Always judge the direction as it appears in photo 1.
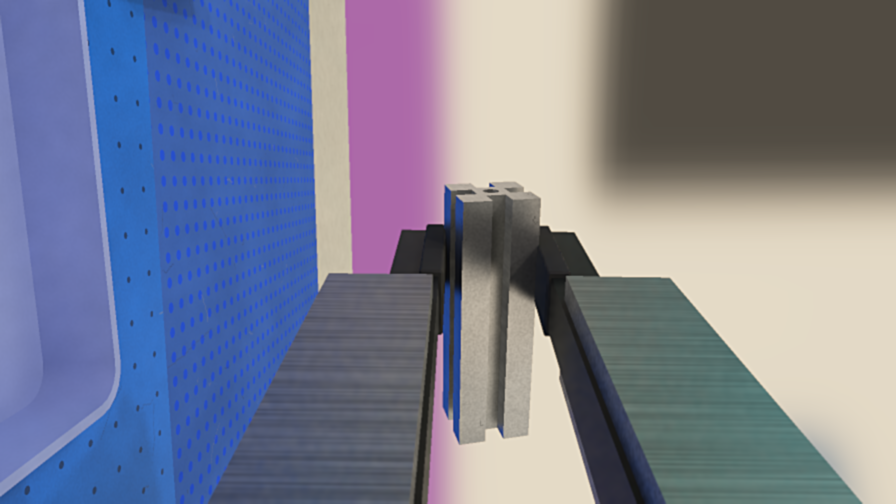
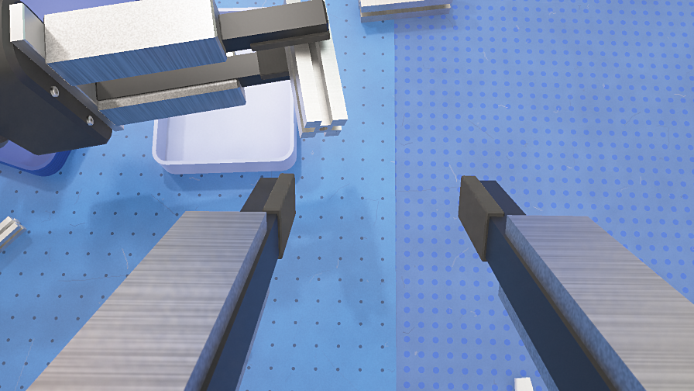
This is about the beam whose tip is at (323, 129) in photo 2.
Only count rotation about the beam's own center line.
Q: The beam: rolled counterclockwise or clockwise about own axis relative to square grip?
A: counterclockwise
